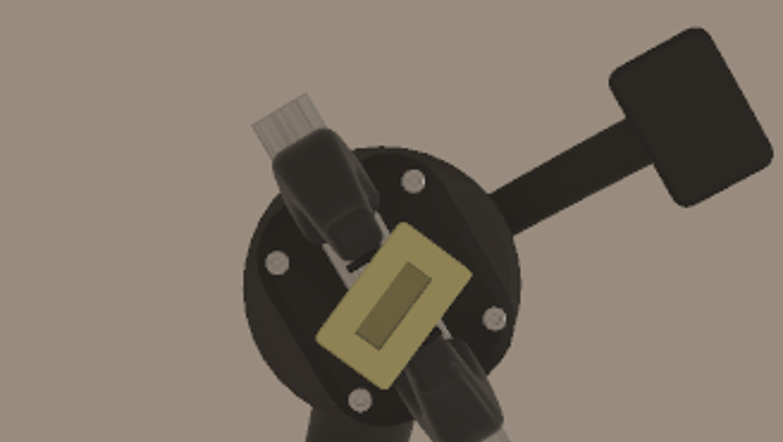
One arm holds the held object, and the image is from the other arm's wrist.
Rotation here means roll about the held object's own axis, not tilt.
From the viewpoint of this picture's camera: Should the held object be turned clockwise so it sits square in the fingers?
Yes
